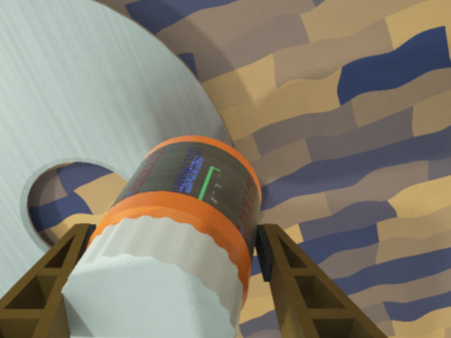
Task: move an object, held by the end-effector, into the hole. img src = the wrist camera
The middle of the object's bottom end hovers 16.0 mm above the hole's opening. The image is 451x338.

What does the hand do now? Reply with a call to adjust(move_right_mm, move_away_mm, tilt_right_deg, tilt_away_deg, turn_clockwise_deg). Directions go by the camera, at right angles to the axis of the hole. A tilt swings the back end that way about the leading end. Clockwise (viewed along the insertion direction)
adjust(-30.2, 31.6, 8, -4, 0)
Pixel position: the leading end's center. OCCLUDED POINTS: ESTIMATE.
[198, 191]
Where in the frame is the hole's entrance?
[85, 218]
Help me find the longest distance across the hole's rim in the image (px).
123
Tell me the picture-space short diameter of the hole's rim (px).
98
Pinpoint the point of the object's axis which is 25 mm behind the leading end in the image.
[177, 243]
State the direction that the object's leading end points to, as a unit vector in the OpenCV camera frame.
[0.22, -0.50, 0.84]
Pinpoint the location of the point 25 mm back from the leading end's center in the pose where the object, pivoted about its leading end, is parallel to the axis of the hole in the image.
[193, 243]
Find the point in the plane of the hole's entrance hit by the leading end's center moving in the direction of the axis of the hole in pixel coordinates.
[200, 166]
